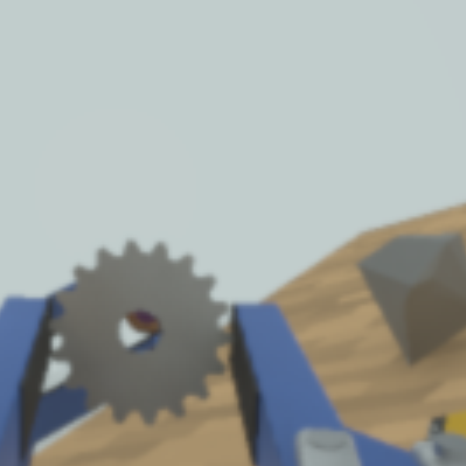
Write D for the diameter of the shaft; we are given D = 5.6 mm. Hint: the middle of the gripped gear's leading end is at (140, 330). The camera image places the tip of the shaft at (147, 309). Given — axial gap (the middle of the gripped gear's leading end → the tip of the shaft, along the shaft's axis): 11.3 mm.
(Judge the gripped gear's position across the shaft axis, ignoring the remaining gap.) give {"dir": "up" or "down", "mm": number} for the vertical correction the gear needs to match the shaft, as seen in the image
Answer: {"dir": "up", "mm": 4.1}

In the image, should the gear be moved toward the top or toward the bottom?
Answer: Top
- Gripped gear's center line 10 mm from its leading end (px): (140, 331)
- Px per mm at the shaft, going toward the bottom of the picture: 5.0

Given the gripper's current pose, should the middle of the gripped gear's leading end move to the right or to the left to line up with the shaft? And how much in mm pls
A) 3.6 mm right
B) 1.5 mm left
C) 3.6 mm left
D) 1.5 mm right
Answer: D
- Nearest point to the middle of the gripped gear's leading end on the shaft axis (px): (147, 308)
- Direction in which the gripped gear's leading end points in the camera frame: [0.03, 0.14, 0.99]

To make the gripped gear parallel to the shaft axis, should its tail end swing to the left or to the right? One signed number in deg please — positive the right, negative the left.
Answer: 0
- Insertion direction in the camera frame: [0.03, 0.14, 0.99]
